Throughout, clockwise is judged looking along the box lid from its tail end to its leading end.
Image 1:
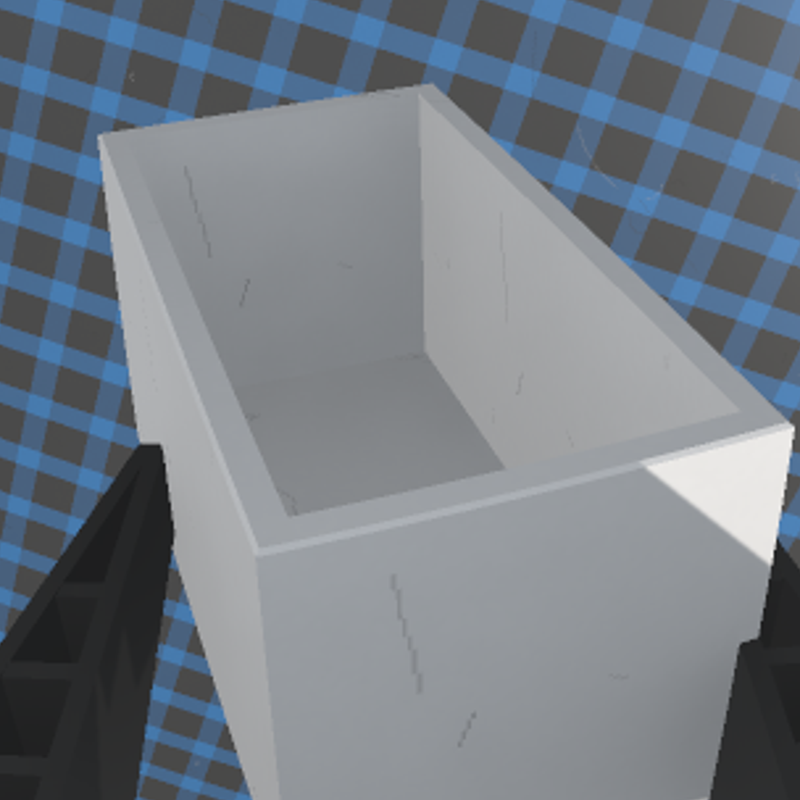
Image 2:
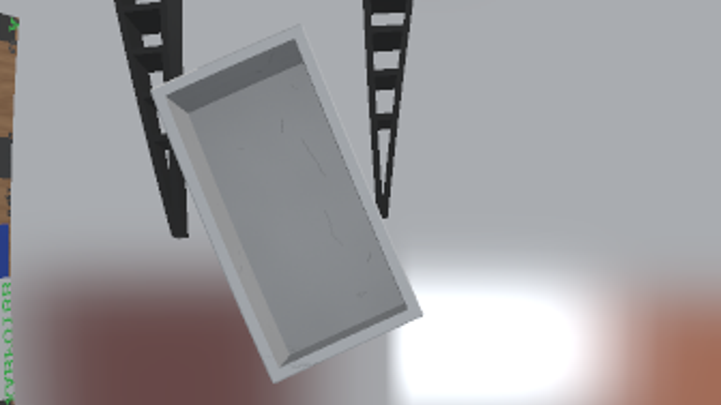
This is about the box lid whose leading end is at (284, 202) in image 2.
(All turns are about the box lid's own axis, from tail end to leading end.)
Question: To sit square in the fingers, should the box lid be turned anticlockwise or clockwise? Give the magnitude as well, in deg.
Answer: Anticlockwise, 18.5°
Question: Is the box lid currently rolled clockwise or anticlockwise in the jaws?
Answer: Clockwise
